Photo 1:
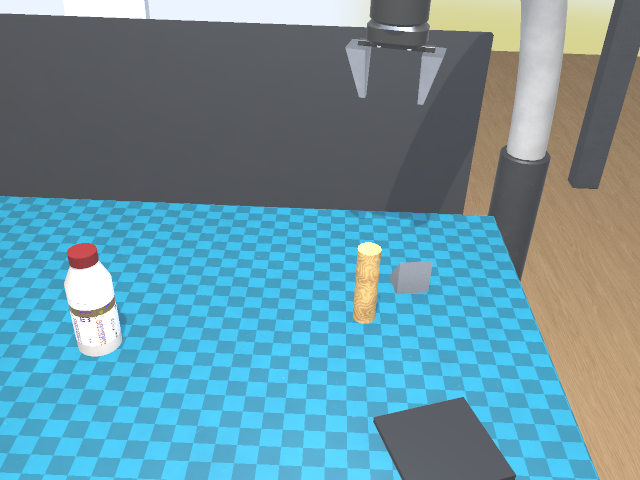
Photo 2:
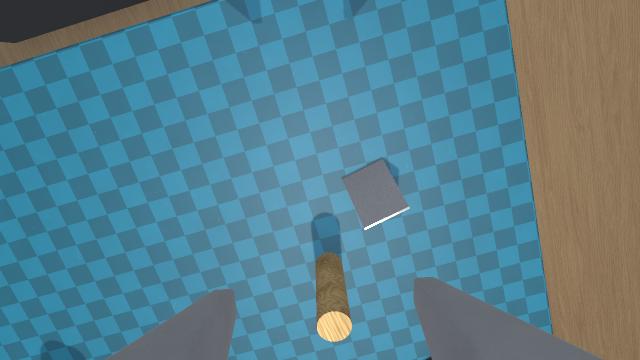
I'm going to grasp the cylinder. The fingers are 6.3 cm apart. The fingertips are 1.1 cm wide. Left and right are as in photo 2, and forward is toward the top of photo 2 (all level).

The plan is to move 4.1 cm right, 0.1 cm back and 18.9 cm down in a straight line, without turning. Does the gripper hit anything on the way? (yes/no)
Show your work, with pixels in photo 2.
Path of the gripper's tip: (324, 295) to (366, 167)
Height above the table: 23.7 cm to 4.8 cm
Nothing is in the way.
Answer: no
